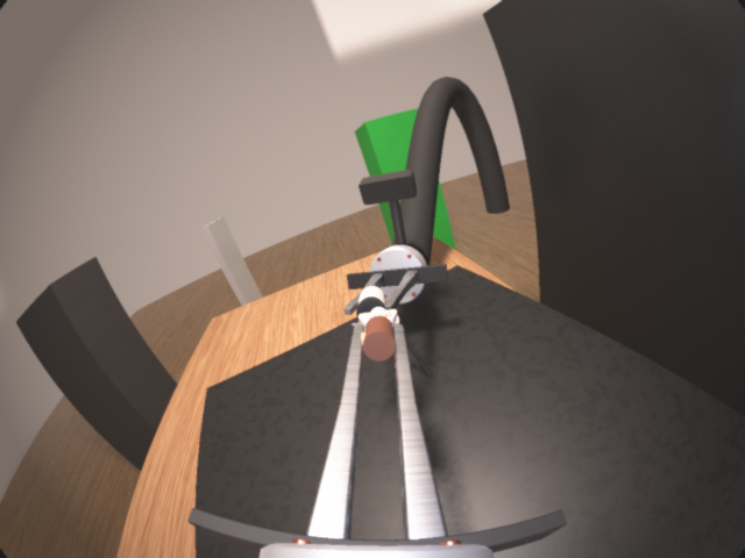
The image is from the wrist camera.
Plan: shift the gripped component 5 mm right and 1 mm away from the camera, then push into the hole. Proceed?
Not yet. That move goes the wrong way. Shift the gripped component 5 mm left and 1 mm away from the camera. Then slide it straight in.
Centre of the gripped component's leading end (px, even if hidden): (379, 315)
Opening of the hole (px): (371, 313)
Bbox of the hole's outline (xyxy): [361, 304, 380, 322]
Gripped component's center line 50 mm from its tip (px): (379, 346)
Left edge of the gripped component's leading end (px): (370, 315)
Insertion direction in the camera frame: [0.02, -0.18, 0.98]
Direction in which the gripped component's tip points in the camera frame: [0.02, -0.18, 0.98]
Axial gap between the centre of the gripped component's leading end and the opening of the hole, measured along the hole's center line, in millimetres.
Can't tell exactly from this far: about 2 to 22 mm. A closer look would settle it.
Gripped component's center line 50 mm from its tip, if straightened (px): (379, 346)
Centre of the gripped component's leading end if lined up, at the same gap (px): (370, 315)
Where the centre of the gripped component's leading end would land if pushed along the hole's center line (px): (379, 313)
